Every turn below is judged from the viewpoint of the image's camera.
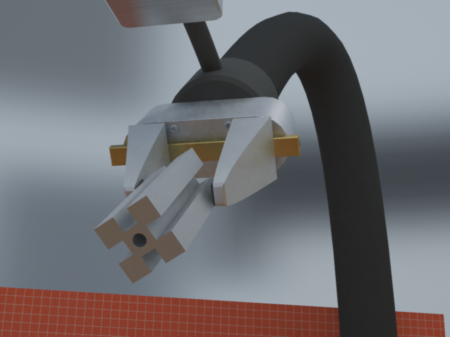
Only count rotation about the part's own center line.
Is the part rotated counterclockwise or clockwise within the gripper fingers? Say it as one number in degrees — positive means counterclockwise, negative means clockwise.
29
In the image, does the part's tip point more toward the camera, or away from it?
toward
